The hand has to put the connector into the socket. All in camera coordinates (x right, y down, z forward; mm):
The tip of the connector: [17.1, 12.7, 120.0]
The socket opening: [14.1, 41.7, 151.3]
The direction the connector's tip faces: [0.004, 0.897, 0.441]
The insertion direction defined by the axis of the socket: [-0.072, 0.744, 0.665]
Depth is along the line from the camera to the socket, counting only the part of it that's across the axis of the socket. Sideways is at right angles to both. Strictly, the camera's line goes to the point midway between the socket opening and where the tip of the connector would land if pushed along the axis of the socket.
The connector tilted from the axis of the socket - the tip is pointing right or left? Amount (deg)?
Right, 8°
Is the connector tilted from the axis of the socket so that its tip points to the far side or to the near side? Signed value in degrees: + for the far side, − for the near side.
-14
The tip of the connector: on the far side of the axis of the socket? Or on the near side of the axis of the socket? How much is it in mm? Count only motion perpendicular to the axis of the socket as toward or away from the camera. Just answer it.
Near side, 3.9 mm
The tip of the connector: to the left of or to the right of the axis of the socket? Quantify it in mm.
Right, 1.0 mm
